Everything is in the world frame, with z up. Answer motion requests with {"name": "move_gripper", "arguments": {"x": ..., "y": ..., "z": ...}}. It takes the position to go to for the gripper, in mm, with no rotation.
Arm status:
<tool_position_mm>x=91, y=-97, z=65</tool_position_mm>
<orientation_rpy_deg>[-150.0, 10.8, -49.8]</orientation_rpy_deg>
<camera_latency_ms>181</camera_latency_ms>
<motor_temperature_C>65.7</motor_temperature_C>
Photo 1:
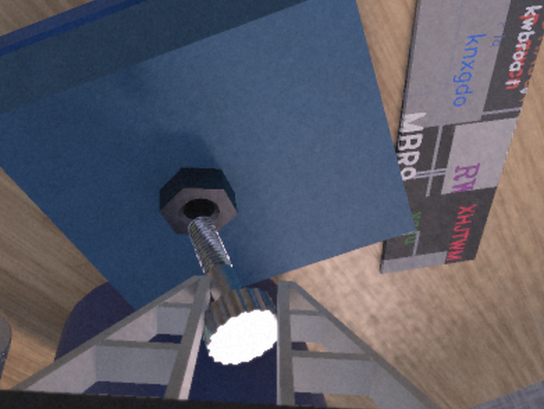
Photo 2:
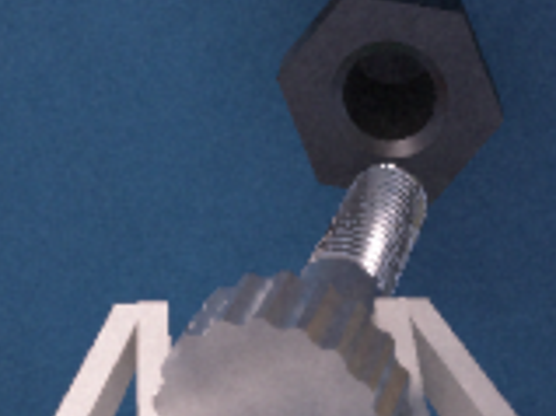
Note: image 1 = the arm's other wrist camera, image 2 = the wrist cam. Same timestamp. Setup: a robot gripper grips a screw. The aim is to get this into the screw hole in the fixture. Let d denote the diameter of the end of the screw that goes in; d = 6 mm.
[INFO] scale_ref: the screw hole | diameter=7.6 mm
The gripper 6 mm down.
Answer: {"name": "move_gripper", "arguments": {"x": 91, "y": -97, "z": 59}}
